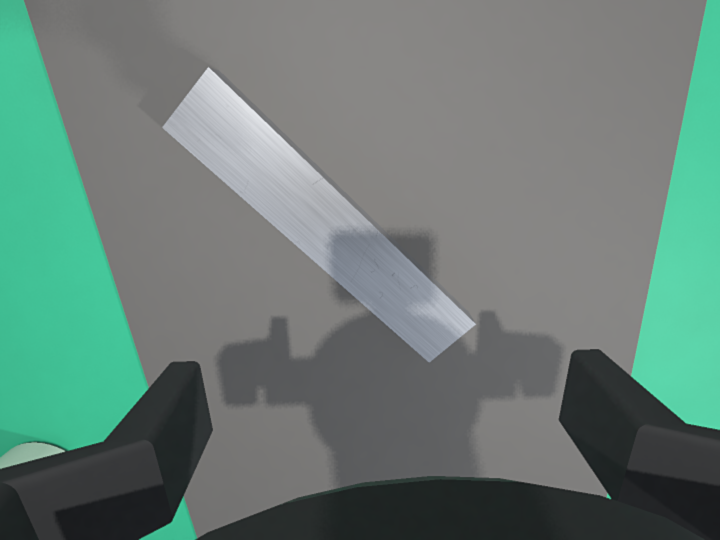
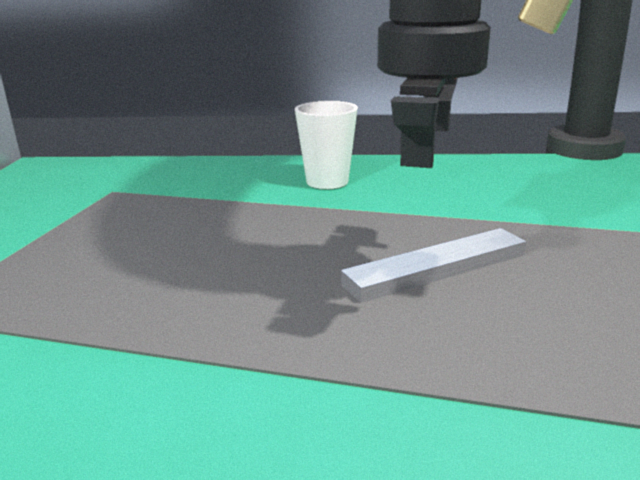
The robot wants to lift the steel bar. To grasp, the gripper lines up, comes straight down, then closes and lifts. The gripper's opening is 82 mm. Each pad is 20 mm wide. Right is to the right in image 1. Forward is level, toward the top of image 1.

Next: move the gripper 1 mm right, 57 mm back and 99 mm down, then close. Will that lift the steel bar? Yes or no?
No
